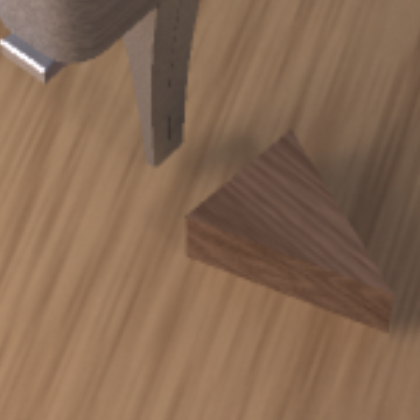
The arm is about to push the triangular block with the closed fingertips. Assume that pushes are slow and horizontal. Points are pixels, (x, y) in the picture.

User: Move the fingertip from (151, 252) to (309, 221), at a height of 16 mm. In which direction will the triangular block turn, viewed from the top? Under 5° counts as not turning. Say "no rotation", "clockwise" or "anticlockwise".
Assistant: clockwise
